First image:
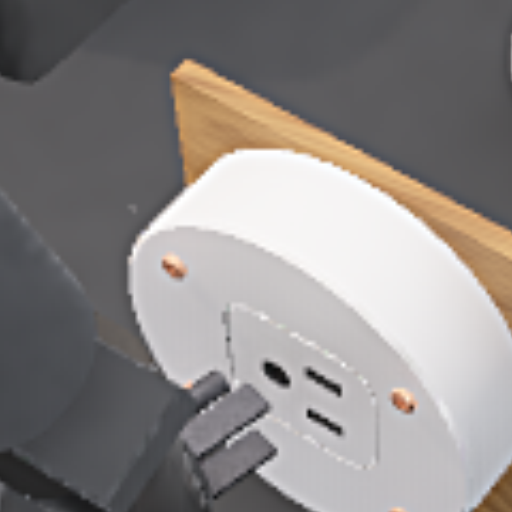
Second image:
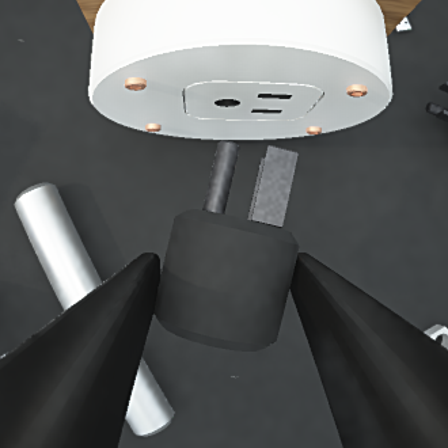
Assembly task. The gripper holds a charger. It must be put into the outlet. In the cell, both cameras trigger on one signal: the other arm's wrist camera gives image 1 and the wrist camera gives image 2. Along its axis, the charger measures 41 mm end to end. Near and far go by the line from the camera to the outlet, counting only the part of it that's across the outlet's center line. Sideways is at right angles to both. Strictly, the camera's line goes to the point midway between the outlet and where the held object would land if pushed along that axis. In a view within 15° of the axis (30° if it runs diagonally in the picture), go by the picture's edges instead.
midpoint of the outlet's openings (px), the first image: [301, 389]
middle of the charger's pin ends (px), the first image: [244, 400]
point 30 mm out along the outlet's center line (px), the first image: [198, 504]
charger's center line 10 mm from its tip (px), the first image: [198, 432]
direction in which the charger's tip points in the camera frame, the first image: [0.75, -0.58, 0.32]
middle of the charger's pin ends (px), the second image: [255, 149]
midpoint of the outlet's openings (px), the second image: [250, 103]
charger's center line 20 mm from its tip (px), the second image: [235, 239]
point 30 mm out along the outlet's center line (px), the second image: [251, 221]
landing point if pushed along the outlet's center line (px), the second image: [254, 85]
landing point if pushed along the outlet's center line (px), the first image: [296, 343]

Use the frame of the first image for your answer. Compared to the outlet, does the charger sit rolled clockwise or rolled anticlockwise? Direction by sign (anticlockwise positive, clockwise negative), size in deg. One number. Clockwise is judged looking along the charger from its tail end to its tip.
3

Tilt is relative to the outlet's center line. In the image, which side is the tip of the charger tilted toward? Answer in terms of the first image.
Right

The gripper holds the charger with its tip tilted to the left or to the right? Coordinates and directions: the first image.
The tip is tilted to the right.

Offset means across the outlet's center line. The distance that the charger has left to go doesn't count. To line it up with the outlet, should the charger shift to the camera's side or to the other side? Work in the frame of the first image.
the other side

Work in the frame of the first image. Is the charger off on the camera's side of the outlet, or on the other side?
the camera's side
